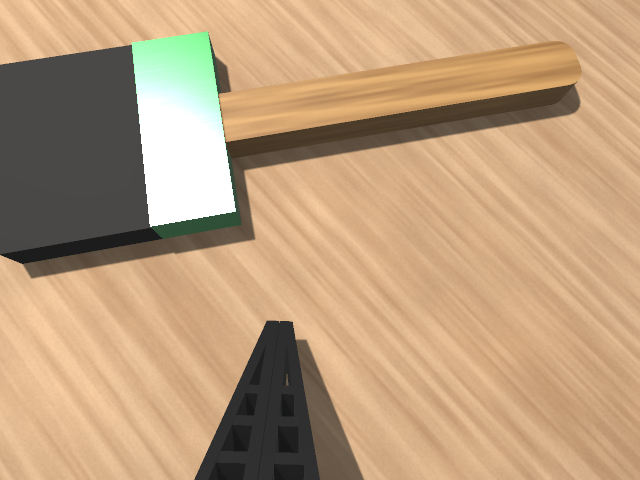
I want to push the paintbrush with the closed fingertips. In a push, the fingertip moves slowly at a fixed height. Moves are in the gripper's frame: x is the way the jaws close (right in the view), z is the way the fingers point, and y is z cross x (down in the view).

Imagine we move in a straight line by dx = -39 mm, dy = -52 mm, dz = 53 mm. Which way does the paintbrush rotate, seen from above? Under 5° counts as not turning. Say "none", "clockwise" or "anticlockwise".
clockwise

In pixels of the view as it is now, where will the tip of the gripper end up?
(175, 107)

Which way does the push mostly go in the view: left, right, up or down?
up

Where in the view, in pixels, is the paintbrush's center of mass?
(220, 127)

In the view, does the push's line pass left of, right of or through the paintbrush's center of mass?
Left of it
